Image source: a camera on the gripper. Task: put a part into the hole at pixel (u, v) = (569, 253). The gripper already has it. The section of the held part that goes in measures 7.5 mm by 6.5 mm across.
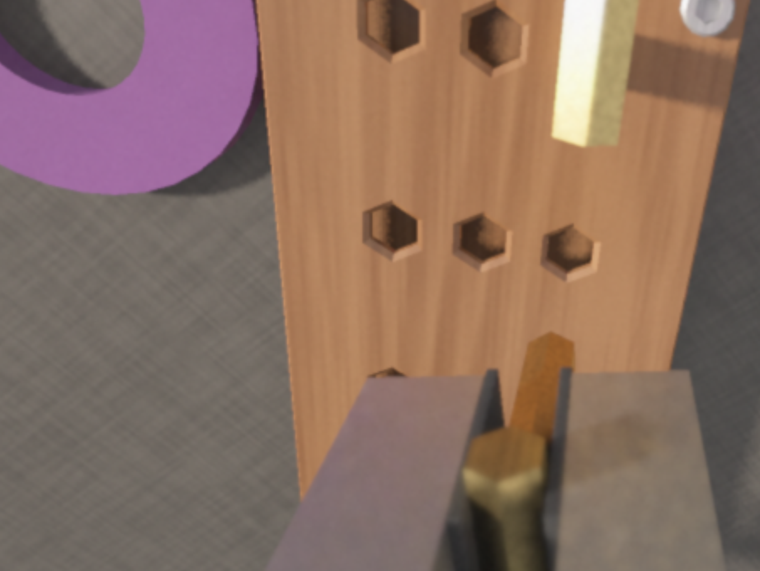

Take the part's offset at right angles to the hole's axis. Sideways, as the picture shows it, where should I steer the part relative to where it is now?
Further right

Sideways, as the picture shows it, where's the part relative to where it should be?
Too far left

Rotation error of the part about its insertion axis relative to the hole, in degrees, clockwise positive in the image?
-9.3

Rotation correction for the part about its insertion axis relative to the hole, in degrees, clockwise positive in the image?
+9.3

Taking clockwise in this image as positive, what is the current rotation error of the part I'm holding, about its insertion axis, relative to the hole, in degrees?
-9.3°

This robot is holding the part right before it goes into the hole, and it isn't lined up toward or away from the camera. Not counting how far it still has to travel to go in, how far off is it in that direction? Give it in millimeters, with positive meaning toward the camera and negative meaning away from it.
-8.9 mm

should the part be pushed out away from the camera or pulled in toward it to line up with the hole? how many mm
pulled in toward the camera, 8.9 mm

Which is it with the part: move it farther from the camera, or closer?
Move it closer to the camera, 8.9 mm.
